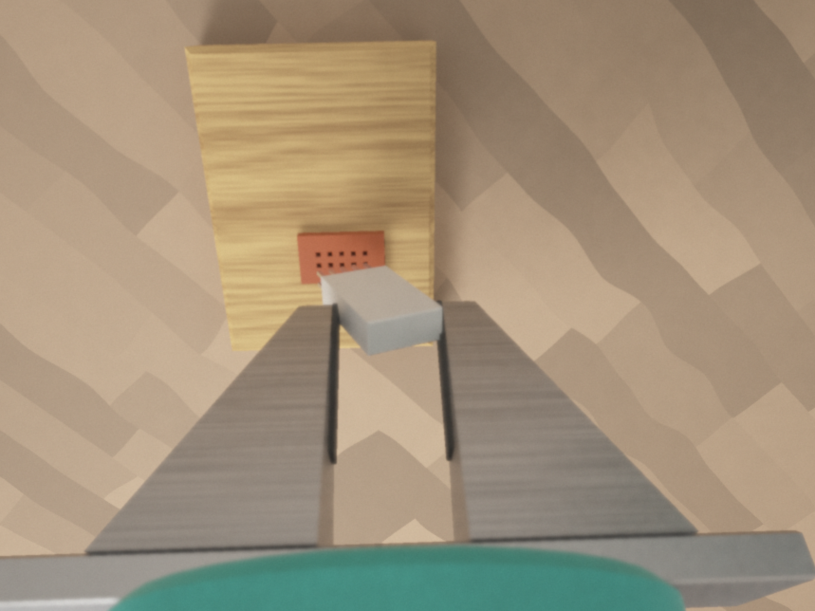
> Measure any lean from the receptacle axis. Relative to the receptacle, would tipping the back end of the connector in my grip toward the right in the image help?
No
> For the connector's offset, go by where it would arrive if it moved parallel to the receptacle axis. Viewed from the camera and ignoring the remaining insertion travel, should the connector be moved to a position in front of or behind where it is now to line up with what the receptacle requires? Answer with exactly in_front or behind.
in_front
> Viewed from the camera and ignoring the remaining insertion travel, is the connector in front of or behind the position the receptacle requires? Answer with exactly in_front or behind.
behind
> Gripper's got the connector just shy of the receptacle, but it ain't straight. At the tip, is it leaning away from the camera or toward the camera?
Away
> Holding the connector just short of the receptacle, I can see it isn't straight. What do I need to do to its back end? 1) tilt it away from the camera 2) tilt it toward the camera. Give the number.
1
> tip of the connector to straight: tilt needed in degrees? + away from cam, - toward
-6.8°
